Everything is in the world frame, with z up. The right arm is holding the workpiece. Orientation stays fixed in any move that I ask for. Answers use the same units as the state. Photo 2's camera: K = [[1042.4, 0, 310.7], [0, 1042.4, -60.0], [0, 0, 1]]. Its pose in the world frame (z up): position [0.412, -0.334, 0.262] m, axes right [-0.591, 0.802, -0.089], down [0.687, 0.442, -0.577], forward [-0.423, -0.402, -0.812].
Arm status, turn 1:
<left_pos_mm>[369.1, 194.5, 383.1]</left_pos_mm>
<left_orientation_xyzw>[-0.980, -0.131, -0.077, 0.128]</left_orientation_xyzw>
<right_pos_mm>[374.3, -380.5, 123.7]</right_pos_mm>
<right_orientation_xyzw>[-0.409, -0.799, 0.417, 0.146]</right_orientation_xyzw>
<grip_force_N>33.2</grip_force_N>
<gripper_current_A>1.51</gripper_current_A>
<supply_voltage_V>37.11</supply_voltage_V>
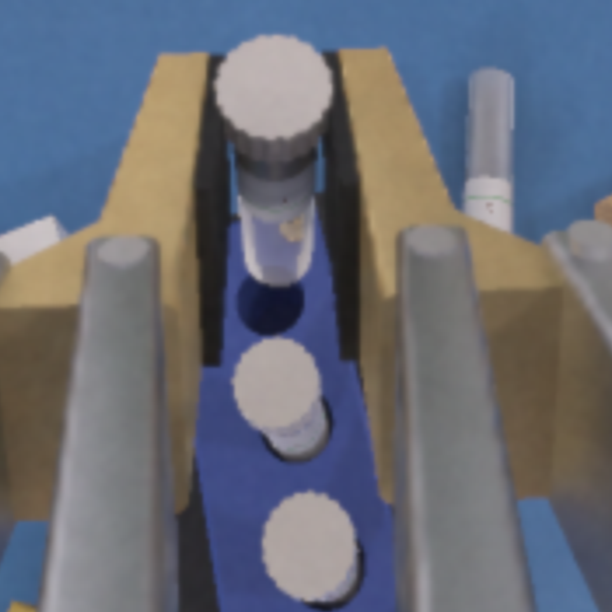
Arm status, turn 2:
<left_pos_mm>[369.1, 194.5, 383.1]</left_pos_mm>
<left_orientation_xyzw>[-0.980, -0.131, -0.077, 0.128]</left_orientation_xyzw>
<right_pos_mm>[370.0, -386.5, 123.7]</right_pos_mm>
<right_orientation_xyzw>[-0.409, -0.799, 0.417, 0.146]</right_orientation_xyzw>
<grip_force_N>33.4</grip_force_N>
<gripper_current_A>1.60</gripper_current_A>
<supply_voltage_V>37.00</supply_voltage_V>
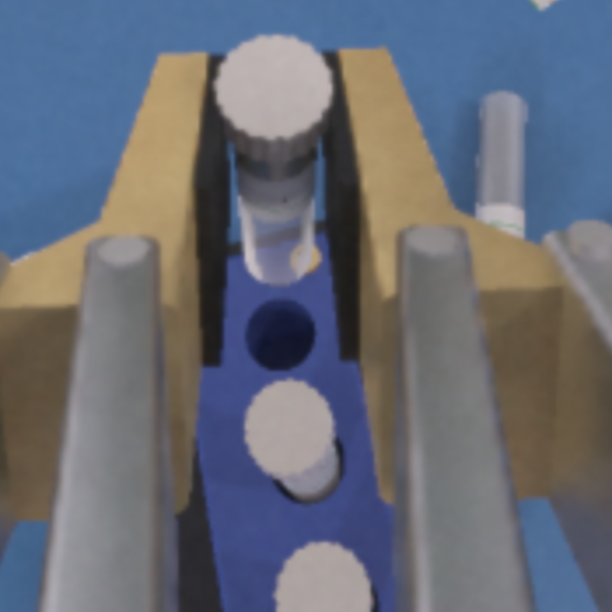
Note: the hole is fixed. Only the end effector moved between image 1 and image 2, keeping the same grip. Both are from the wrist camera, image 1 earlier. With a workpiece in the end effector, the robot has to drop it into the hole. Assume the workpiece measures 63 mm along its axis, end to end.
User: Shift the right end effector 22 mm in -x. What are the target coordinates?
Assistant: [348.0, -386.5, 123.7]
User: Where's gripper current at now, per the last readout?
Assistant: 1.60 A
